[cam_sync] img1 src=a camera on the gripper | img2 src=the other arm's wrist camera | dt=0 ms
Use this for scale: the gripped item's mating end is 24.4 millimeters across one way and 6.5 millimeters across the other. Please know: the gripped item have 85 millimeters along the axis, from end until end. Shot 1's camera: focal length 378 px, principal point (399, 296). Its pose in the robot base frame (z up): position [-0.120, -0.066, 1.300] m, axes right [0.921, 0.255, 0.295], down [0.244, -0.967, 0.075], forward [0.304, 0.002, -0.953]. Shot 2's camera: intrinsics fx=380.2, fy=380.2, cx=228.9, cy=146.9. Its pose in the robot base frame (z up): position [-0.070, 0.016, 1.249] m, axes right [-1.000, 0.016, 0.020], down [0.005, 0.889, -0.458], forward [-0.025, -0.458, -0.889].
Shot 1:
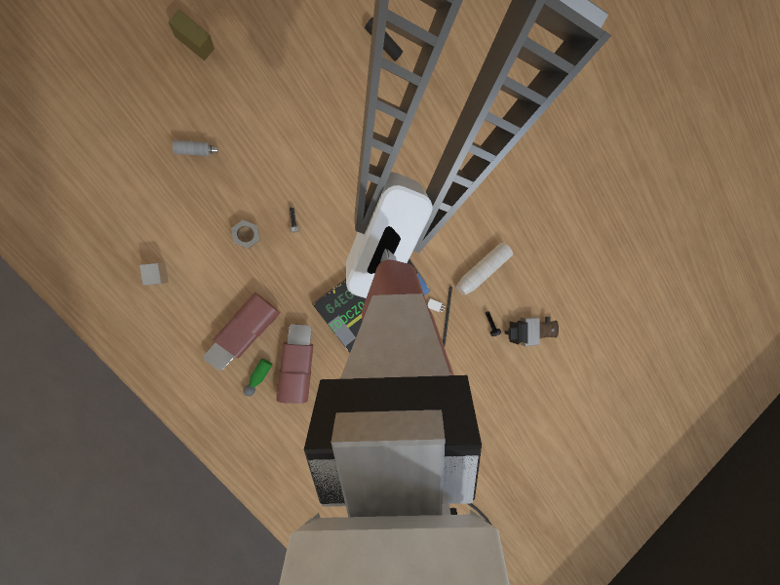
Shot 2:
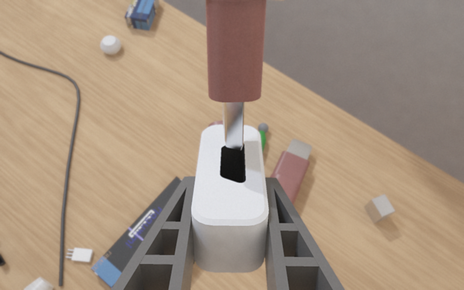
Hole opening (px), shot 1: (384, 252)
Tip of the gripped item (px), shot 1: (383, 269)
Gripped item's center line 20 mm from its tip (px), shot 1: (387, 291)
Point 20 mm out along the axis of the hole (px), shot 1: (388, 272)
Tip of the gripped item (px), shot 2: (231, 135)
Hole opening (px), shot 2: (232, 160)
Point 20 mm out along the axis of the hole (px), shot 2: (233, 114)
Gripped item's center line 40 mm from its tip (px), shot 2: (233, 30)
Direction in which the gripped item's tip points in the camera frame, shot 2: [-0.01, 0.84, 0.54]
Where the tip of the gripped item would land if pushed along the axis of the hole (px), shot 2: (231, 153)
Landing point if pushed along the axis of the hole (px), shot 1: (381, 261)
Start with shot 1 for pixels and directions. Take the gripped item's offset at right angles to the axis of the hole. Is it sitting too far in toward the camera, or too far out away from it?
Too far out away from it
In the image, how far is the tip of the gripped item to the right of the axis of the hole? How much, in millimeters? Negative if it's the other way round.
-2.2
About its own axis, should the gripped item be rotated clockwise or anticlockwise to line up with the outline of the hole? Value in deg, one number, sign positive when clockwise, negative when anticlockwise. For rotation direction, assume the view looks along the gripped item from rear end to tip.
4
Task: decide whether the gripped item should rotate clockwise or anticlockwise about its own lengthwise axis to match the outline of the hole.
Clockwise
